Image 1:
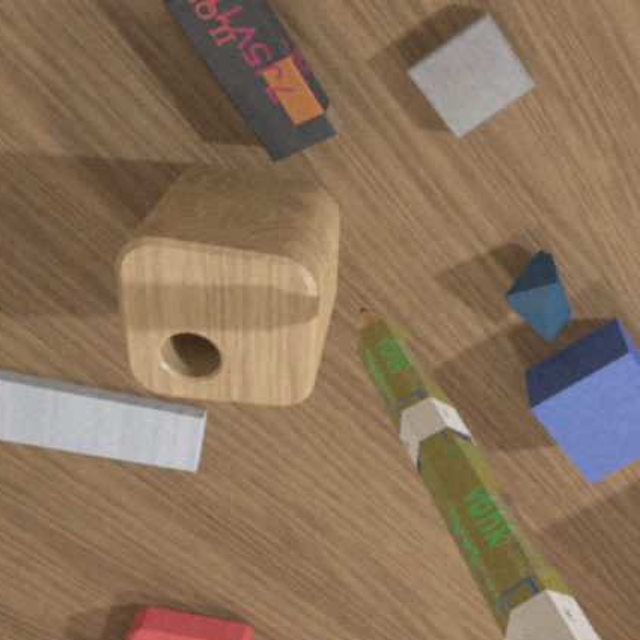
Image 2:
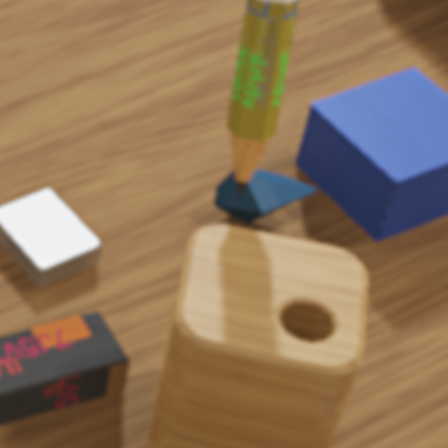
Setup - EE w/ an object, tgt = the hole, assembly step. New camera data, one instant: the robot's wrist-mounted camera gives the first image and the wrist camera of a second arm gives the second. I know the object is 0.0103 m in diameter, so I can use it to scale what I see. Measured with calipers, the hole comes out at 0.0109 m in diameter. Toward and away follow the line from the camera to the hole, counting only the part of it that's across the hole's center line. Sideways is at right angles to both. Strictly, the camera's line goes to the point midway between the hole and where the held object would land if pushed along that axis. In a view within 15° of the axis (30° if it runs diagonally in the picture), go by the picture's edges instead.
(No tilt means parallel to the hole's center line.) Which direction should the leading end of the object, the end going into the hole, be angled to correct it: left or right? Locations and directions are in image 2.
left
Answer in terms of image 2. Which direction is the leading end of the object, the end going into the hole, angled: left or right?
right
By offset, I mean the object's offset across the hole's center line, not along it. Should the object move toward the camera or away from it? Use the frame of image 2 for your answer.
toward
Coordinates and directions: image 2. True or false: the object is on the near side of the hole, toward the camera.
False
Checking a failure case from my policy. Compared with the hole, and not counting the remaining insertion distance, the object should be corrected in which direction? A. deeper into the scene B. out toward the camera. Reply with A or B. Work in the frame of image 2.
B
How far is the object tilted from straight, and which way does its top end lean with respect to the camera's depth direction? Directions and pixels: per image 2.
17 degrees, top end away from the camera
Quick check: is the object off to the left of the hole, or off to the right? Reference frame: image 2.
It's off to the left.
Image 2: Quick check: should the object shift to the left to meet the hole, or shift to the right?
It should shift to the right.
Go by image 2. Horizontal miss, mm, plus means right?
-19.5 mm
